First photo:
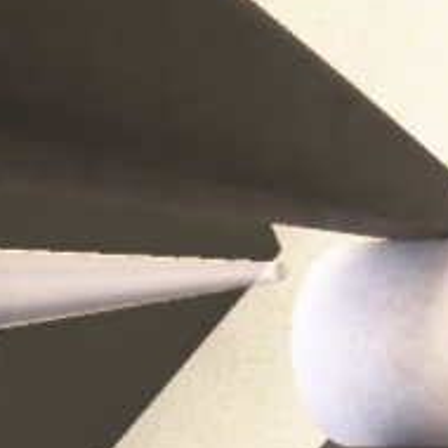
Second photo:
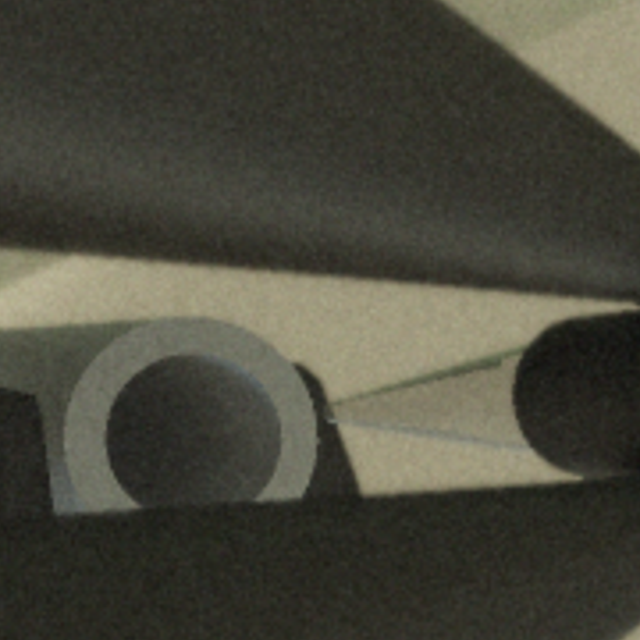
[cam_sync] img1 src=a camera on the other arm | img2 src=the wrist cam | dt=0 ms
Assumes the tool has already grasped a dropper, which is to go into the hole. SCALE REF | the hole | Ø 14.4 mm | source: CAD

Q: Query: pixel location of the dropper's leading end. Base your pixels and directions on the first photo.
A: (280, 271)
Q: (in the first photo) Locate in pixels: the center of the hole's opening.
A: (356, 343)
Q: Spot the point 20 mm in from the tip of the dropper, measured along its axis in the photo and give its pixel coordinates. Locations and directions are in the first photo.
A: (128, 280)
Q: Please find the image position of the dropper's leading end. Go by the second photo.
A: (334, 411)
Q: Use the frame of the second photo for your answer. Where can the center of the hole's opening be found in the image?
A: (196, 438)
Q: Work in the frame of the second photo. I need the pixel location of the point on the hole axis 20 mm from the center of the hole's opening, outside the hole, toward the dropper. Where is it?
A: (302, 441)
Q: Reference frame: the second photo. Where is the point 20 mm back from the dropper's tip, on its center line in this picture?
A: (444, 405)
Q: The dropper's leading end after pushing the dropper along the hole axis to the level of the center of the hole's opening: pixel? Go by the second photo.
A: (282, 411)
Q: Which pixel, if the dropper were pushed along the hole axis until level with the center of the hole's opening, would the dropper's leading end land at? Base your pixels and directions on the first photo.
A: (363, 269)
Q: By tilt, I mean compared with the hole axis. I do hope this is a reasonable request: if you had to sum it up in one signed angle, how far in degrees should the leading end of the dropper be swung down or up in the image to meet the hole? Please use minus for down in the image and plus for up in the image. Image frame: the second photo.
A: +1.6°
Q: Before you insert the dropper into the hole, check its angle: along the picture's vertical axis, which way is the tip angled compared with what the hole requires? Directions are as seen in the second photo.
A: Down
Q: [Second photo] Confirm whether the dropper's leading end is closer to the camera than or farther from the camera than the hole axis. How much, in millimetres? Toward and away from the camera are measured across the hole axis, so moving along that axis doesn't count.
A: 7.2 mm farther
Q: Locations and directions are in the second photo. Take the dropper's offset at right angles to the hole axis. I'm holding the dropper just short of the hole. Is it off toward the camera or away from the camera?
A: It's off away from the camera.
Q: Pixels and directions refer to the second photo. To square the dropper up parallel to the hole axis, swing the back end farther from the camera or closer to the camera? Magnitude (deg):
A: 2.0° farther
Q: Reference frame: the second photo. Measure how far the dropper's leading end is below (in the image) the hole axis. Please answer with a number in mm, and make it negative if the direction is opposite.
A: -2.4
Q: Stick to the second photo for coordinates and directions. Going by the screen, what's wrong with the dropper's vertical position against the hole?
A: It's high
